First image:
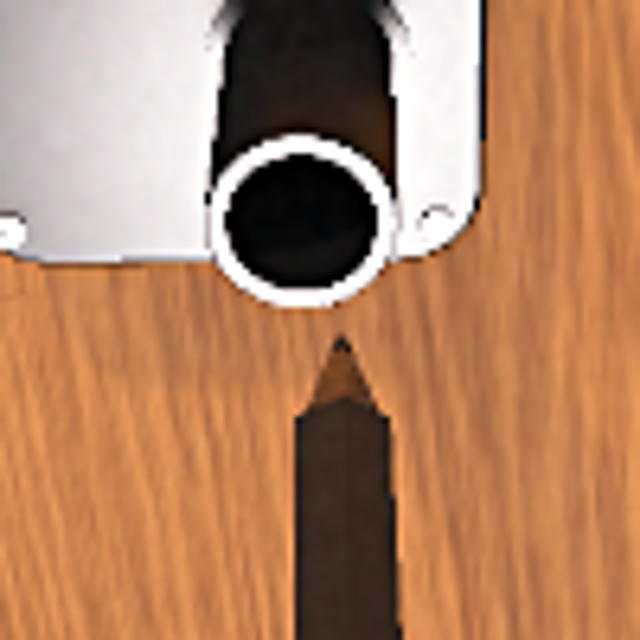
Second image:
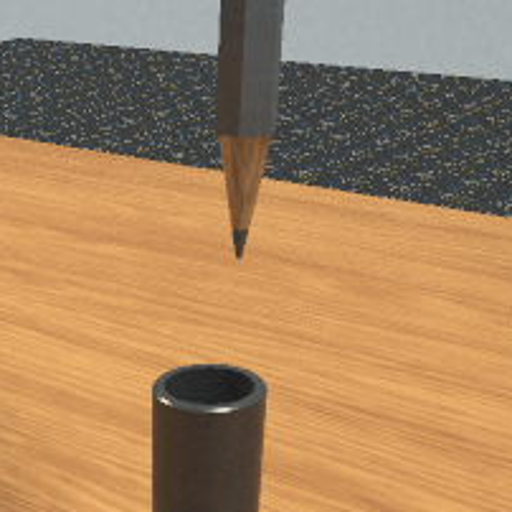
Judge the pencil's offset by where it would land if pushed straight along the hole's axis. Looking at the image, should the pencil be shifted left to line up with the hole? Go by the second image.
Yes
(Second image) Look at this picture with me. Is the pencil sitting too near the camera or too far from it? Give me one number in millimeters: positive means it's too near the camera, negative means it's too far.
-1.8 mm
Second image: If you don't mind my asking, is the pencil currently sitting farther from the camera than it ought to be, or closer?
farther
